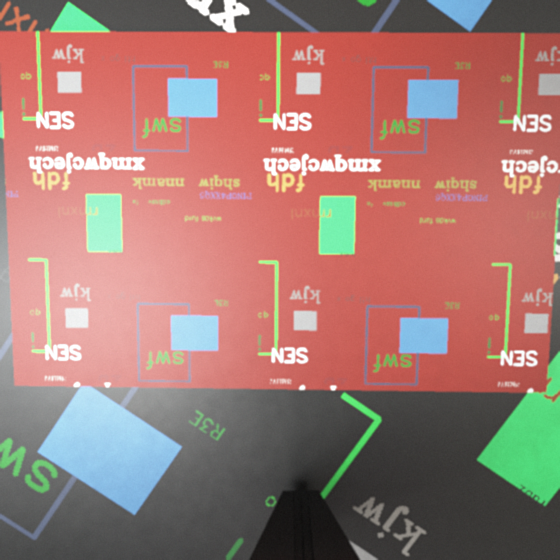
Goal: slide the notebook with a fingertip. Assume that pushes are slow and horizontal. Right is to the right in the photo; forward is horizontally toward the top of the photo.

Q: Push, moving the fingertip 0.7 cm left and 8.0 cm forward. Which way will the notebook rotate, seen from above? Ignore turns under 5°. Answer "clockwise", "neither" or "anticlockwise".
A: neither

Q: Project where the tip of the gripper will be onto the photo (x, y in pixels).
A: [273, 209]
